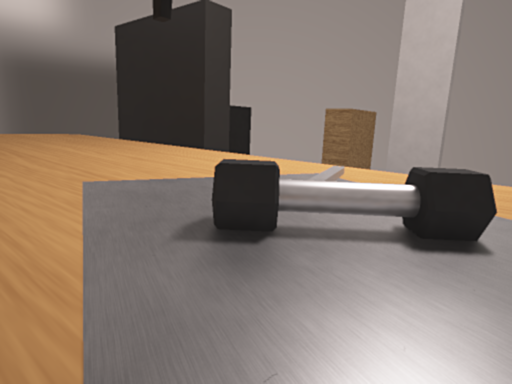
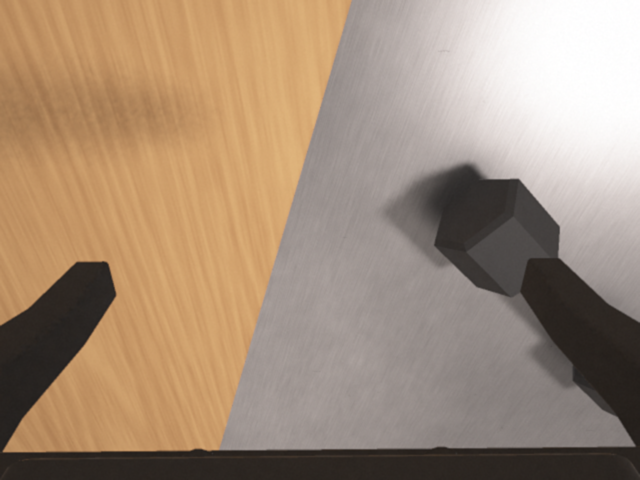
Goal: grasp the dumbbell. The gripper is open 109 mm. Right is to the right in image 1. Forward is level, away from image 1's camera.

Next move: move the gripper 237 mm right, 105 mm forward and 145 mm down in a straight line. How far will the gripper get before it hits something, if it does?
About 199 mm
